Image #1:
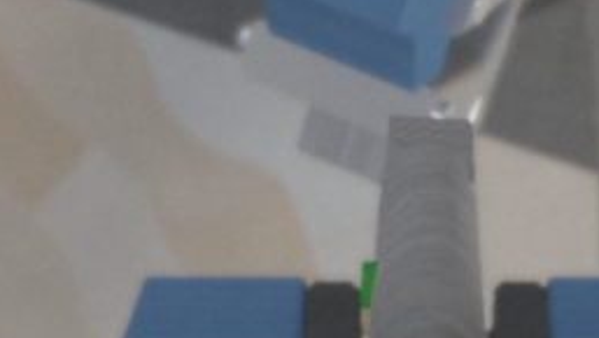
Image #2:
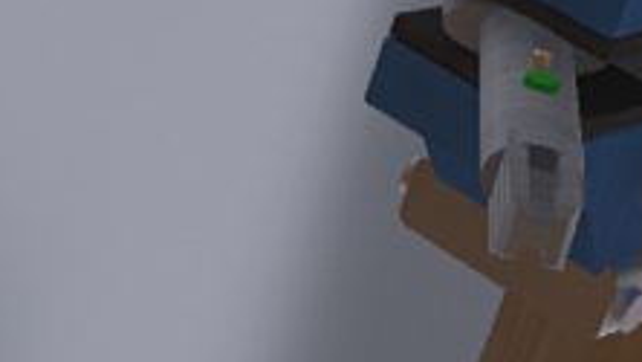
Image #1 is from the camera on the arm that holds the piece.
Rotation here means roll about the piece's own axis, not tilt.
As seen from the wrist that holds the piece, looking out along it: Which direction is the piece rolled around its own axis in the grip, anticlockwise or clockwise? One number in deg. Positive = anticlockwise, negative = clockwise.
-3.7

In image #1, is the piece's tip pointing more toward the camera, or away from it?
Away

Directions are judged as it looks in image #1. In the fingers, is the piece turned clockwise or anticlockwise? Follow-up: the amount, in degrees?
Clockwise, 3.7 degrees
